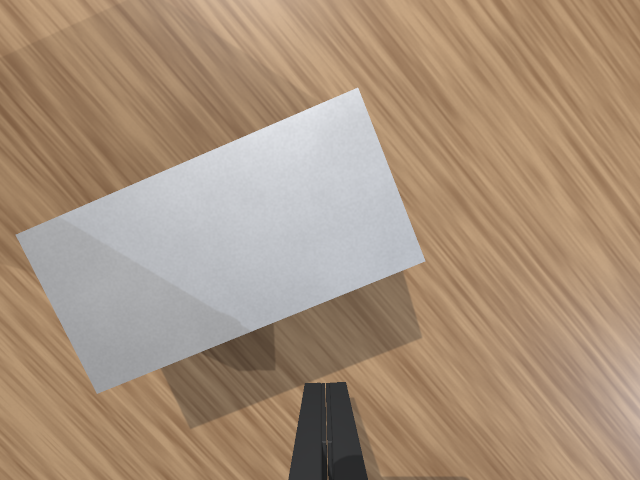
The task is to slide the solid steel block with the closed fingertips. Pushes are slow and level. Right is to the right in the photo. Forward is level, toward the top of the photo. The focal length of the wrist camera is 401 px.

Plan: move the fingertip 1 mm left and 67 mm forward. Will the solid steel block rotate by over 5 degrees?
Yes.

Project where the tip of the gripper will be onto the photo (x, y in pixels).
(323, 202)

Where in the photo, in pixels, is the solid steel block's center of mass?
(238, 237)

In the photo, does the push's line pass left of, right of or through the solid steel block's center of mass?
Right of it
